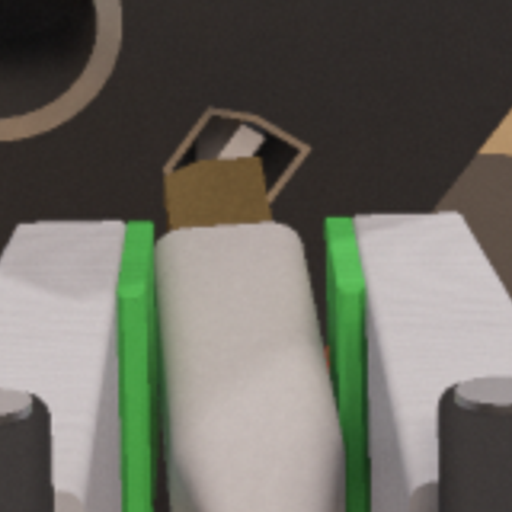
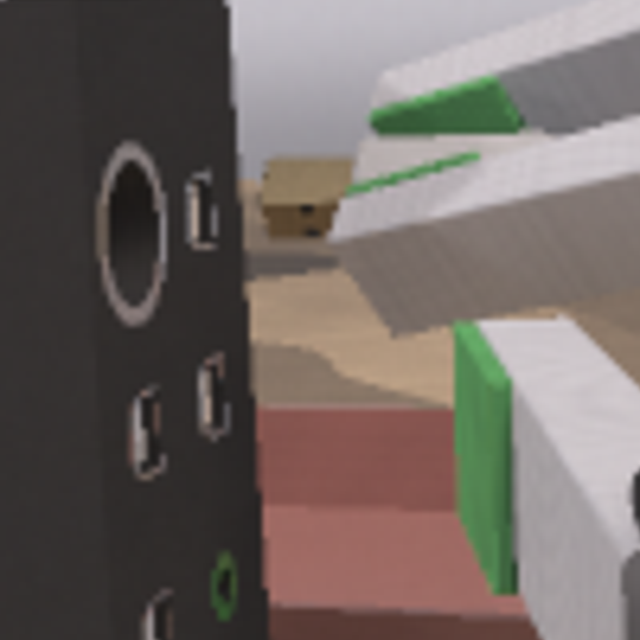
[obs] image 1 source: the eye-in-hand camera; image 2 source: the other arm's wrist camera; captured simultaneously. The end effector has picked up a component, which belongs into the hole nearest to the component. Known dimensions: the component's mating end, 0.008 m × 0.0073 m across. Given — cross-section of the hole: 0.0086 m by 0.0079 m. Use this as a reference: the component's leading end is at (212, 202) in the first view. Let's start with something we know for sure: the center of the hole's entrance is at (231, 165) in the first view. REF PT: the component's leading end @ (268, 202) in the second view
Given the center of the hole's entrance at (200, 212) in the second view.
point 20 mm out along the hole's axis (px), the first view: (241, 306)
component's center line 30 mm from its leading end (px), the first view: (253, 463)
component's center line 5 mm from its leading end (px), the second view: (307, 201)
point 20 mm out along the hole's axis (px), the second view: (351, 208)
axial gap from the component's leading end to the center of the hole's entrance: 10.2 mm
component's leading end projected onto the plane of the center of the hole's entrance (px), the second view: (191, 204)
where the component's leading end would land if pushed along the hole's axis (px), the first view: (209, 135)

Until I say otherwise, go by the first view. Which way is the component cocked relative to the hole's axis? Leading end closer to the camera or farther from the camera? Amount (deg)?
closer, 3°

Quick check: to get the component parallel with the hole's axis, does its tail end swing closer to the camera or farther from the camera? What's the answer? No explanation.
closer

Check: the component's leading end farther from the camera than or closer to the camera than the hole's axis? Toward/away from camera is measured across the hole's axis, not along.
closer

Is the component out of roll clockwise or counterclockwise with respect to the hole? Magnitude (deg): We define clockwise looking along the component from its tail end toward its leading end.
counterclockwise, 35°

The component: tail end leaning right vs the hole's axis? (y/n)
yes
